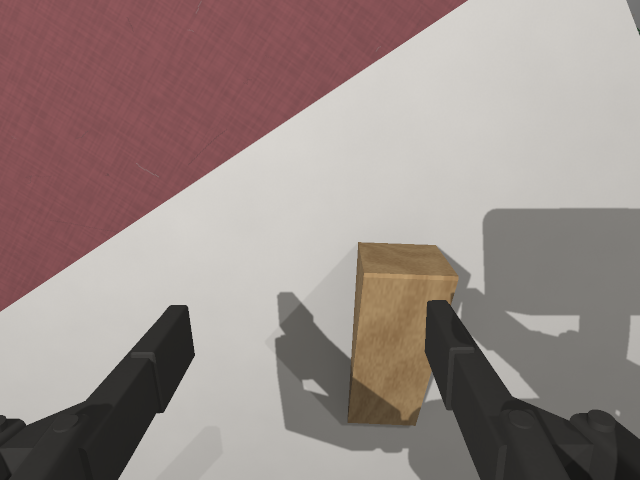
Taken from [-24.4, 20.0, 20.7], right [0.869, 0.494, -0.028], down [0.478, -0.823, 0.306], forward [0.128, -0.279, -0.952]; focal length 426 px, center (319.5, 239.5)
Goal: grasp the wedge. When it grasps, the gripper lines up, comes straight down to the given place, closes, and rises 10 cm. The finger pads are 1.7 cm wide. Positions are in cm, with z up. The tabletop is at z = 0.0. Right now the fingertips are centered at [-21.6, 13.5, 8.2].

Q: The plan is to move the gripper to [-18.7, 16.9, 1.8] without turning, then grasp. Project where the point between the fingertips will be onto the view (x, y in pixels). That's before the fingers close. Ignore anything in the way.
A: [406, 230]

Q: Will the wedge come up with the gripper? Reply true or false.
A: false

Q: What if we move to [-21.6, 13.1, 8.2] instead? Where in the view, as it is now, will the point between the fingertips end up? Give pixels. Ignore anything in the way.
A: [301, 339]

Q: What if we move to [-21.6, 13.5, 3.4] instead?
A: [313, 273]

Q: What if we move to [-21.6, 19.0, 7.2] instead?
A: [392, 178]

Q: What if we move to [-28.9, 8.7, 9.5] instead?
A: [23, 362]
